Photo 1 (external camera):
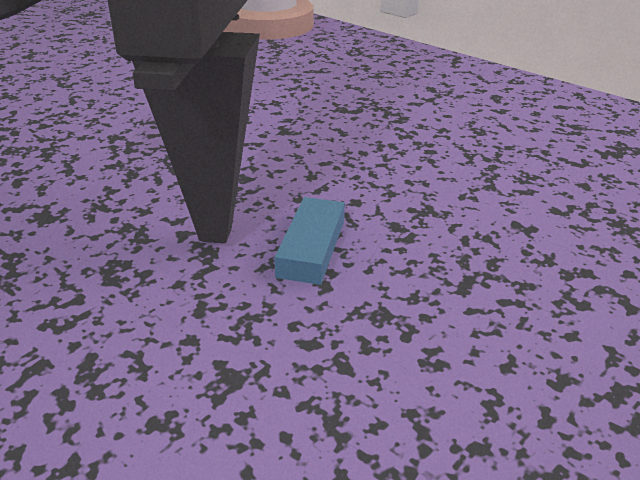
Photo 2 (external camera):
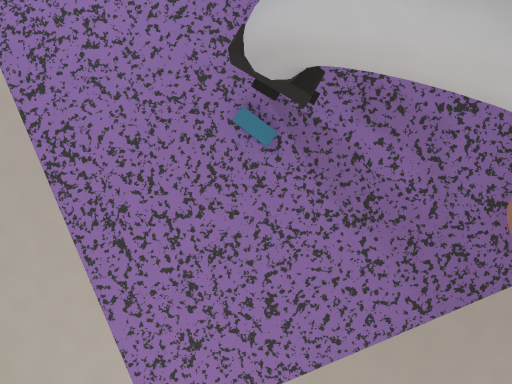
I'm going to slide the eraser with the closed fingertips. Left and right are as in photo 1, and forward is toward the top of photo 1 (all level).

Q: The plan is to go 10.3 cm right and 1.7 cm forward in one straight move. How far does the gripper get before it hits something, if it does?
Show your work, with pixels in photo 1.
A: Path of the gripper's tip: (215, 237) to (430, 221)
Height above the table: 0.4 cm to 0.4 cm
After 2.8 cm, a finger hits the eraser at (289, 228).
Answer: About 2.8 cm
